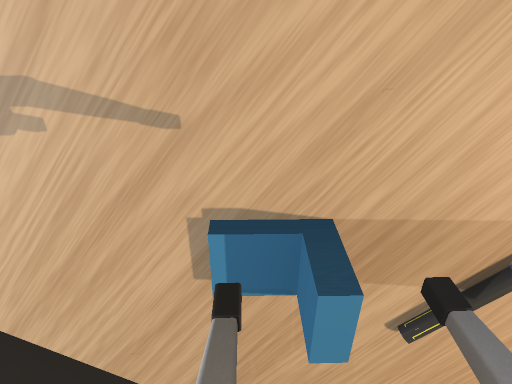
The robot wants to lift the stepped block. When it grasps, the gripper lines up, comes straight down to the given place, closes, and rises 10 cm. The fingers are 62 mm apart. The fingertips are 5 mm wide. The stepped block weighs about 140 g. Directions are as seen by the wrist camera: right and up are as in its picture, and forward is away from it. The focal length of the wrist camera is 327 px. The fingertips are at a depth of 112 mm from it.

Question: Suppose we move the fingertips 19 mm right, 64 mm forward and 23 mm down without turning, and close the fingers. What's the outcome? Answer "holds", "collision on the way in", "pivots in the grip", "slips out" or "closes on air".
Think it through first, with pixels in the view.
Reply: Open fingertips: [282, 297] and [397, 294]
Their height above the table: 68 mm
Way in: clear.
The fingers overlap it by 3 mm from their tips.
Width at the pads: 23 mm
Once gripped, the pads press on it head-on.
Weight: about 140 g
Center of mass: [294, 274], 30 mm horizontally from the middle of where it's gripped
The pads can hold that.
Answer: holds

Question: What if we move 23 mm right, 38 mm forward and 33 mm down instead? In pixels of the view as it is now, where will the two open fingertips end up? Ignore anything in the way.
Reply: [296, 337] and [430, 332]

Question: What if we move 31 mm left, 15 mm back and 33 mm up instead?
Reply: [132, 191] and [342, 187]

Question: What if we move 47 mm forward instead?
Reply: [245, 260] and [372, 257]

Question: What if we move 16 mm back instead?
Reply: [239, 305] and [449, 299]

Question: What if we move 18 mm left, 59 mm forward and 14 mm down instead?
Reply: [211, 283] and [329, 280]

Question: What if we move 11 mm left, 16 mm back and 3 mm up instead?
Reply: [200, 294] and [410, 288]

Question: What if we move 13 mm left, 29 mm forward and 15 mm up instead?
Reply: [214, 235] and [357, 231]

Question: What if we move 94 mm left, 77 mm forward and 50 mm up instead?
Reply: [85, 163] and [193, 160]
